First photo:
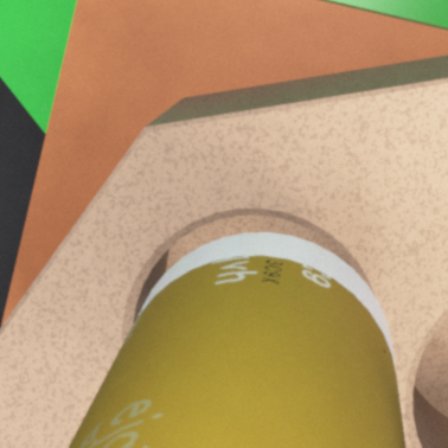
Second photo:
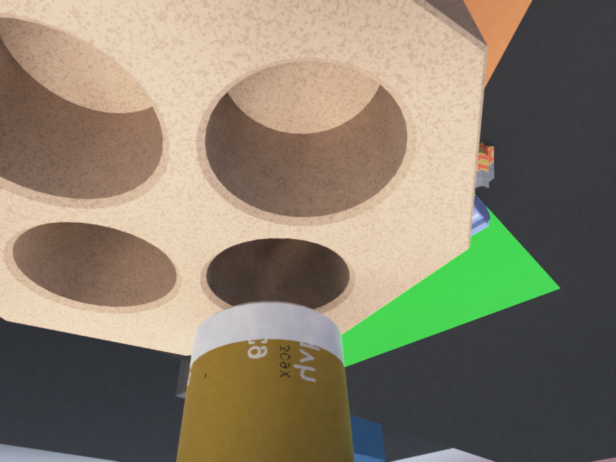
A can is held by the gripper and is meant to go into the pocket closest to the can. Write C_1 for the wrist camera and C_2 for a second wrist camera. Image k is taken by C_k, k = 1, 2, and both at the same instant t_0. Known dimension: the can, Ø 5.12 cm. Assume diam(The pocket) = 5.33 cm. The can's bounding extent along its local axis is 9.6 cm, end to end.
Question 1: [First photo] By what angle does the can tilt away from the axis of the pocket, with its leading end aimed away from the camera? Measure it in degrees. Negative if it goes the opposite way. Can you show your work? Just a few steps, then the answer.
If it were straight, the can would be seen about 23° from end-on
It's seen about 27° from end-on
Its tail end leans 27 - 23 = 4° away from the camera, so its leading end points towards the camera
Answer: -4
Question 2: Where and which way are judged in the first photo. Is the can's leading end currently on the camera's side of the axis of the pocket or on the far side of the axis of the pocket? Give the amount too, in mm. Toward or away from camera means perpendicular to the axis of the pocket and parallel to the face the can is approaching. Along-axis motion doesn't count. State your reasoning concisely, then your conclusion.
The first photo: leading end at (263, 355), pocket at (251, 338)
The second photo: leading end at (268, 338), pocket at (278, 285)
Let g be the gap along the axis, d the offset away from the first photo's camera, and s the offset to the right in the first photo
s ≈ 3.0 mm
In the first photo it looks 2.6 mm out along the axis: 0.38 g + 0.93 d - 0.02 s = 2.6
In the second photo it looks 18.6 mm out along the axis: 0.85 g - 0.53 d - 0.04 s = 18.6
Solving: g = 19.0 mm, d = -4.9 mm
Answer: camera's side, 4.9 mm
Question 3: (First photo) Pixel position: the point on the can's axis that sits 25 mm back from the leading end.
(250, 426)
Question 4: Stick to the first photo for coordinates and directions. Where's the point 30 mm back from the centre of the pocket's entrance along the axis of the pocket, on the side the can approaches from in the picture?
(237, 402)
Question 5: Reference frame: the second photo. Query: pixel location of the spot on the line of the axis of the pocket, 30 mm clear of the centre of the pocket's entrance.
(278, 362)
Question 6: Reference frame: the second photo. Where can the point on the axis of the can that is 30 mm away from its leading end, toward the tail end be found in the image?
(267, 425)
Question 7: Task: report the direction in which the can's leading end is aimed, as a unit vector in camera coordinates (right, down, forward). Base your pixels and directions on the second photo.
[-0.05, -0.74, 0.67]
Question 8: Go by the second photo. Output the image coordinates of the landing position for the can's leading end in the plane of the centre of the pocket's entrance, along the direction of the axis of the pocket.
(269, 291)
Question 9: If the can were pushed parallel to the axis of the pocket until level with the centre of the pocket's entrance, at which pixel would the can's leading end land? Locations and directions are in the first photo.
(269, 319)
